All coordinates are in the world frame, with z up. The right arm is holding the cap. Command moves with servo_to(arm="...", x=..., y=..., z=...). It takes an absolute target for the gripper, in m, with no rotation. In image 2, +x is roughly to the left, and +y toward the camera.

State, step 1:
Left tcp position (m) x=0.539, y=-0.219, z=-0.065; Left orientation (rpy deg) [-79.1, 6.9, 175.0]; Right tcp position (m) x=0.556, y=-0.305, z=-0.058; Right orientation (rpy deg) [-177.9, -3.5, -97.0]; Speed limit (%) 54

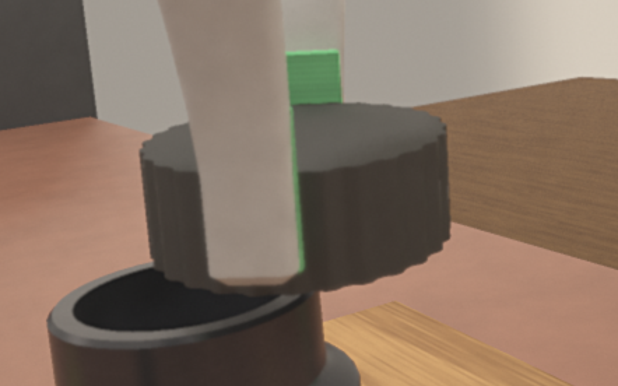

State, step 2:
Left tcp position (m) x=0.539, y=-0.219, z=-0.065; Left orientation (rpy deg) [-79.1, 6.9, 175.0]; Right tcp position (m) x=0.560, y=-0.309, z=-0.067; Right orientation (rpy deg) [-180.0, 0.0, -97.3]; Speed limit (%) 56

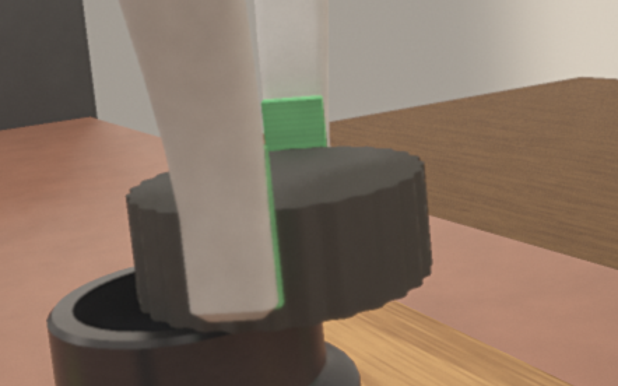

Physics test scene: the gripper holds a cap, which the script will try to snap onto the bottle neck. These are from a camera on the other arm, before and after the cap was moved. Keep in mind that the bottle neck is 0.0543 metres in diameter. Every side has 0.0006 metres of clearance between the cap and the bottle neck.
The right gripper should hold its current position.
servo_to(arm="right", x=0.560, y=-0.309, z=-0.067)
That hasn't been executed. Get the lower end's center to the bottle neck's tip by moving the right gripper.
servo_to(arm="right", x=0.581, y=-0.310, z=-0.068)
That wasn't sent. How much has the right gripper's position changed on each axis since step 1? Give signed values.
x=0.004, y=-0.004, z=-0.009
